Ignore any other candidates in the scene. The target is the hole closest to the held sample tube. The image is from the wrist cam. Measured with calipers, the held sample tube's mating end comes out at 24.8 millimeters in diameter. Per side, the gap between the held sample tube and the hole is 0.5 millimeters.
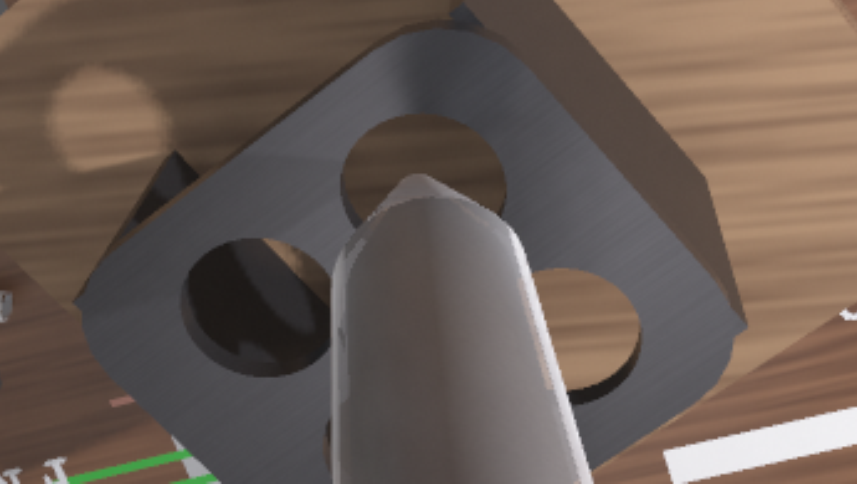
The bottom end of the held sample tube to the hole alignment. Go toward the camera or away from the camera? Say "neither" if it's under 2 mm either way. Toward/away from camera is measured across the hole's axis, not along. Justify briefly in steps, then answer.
Tip at [416, 193], hole at [423, 189]
Gap along the axis ≈ 10.2 mm
Pushed straight in, it lands at [423, 158]
Its miss has a component of 31.0 px toward the camera
Scale that way ≈ 5.83 px/mm
Offset = 31.0 / 5.83 = 5.3 mm
Final answer: away
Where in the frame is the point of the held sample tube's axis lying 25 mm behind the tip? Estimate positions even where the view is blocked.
[432, 297]
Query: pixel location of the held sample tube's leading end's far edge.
[413, 212]
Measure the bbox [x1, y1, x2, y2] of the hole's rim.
[340, 113, 506, 262]
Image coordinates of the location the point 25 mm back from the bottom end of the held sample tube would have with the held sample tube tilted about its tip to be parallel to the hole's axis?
[396, 299]
